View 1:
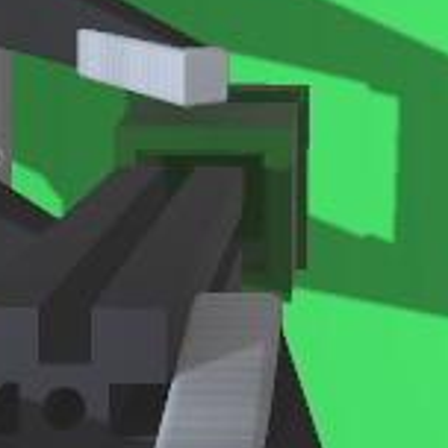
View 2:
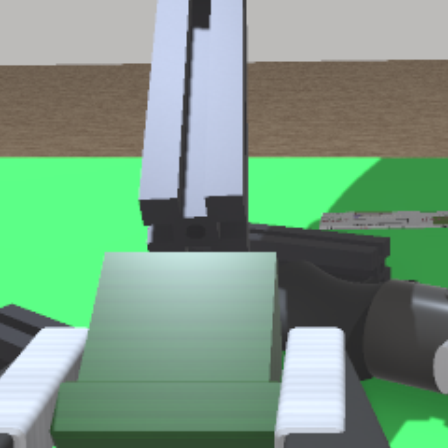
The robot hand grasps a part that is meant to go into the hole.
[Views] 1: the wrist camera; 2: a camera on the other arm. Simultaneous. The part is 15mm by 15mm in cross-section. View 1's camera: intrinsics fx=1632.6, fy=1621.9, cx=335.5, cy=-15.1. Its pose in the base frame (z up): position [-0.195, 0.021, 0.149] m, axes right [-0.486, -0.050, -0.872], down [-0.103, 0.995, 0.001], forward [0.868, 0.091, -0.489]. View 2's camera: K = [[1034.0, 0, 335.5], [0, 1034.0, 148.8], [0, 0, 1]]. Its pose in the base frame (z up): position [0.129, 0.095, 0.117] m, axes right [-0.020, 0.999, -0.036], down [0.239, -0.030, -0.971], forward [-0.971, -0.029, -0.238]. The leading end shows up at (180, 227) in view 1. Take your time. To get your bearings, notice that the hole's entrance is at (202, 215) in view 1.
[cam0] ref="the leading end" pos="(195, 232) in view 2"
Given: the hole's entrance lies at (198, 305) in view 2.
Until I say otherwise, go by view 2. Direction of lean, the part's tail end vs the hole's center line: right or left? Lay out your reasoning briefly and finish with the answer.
Leading end at (195, 232)
50 mm back along its center line: (203, 28)
If it were straight, that would be at (222, 29)
The difference has a component of 18.7 px left
At about 5.48 px/mm, that's 18.7 / 5.48 = 3.4 mm
Its tail end leans asin(3.4 / 50) = 4° that way, so its leading end points right
Answer: Left
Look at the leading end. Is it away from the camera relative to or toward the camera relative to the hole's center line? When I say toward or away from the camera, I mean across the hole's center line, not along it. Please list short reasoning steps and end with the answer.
View 2: leading end at (195, 232), hole at (198, 305)
View 1: leading end at (180, 227), hole at (202, 215)
Let g be the gap along the axis, d the offset away from view 2's camera, and s the offset to the right in view 2
s ≈ -1.7 mm
In view 2 it looks 10.7 mm out along the axis: 0.79 g - 0.61 d = 10.7
In view 1 it looks -2.1 mm across the axis (right is positive): 0.86 d + 0.5 s = -2.1
Solving: g = 12.4 mm, d = -1.5 mm
Answer: Toward
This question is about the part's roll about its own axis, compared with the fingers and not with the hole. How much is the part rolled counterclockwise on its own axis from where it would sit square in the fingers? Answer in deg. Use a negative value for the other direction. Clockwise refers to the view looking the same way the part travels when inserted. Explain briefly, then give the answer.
Across its leading end, its midline runs from (145, 234) to (246, 229)
Square in the fingers, that would run from (145, 234) to (246, 229)
So it's rolled about 0°
Answer: 0
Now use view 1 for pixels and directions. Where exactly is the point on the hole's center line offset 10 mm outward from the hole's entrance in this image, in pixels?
(195, 234)
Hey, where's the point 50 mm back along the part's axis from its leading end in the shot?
(120, 321)
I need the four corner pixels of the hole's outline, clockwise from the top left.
(142, 155), (263, 156), (262, 274), (142, 273)
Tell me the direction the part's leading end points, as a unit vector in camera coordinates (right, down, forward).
[0.01, -0.02, 1.00]
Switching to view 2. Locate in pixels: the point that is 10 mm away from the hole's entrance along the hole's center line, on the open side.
(205, 251)
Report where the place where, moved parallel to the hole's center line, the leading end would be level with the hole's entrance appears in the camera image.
(186, 298)
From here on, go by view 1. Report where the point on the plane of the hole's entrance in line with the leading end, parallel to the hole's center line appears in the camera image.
(190, 204)
